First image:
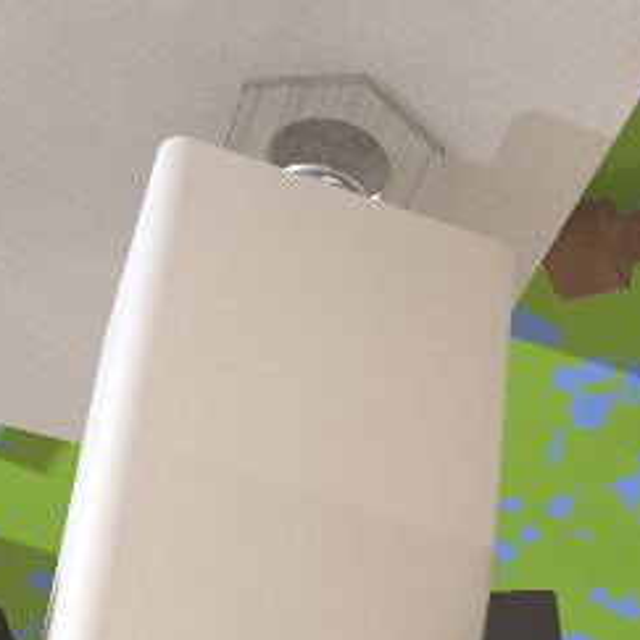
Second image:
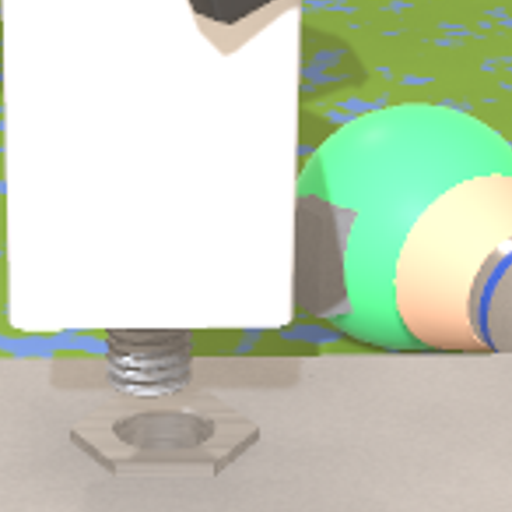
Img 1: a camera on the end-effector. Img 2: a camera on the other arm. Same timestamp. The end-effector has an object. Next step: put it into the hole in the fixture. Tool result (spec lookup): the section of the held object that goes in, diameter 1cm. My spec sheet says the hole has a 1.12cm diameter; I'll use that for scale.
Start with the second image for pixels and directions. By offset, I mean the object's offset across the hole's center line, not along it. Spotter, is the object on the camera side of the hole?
Yes

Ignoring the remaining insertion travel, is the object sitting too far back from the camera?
No.
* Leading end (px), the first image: [318, 199]
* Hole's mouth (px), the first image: [330, 166]
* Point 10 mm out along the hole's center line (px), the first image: [320, 242]
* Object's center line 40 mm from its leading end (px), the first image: [268, 555]
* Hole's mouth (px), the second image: [164, 427]
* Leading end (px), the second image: [148, 380]
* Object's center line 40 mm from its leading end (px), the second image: [149, 35]
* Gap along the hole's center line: 7 mm
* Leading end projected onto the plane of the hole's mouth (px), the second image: [148, 431]
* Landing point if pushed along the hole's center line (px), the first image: [325, 150]
